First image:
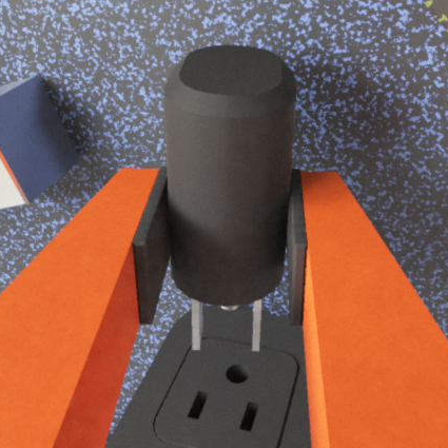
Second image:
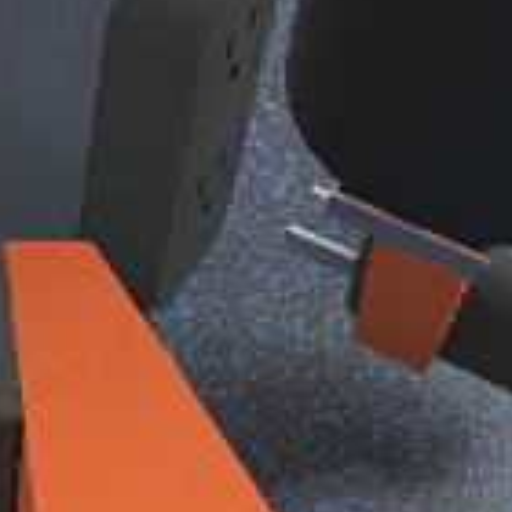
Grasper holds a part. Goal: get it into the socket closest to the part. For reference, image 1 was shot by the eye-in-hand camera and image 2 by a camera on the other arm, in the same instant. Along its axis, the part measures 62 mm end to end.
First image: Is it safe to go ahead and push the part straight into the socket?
No. Twist the part 14° clockwise, as seen from its rear end. Then push it straight in.
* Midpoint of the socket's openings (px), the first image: [230, 392]
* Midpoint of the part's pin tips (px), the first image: [228, 323]
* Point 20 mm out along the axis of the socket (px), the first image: [228, 331]
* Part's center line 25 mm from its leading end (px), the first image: [229, 233]
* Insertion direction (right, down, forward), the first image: [-0.02, 0.90, 0.44]
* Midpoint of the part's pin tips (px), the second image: [296, 227]
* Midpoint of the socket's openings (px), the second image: [208, 190]
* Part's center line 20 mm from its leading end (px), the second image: [377, 263]
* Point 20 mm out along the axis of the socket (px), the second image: [286, 223]
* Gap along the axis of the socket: 22 mm
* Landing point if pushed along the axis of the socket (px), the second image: [208, 191]
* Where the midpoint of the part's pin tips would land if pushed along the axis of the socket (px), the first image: [230, 392]
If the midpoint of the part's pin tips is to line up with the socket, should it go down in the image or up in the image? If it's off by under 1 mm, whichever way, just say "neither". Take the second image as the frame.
neither
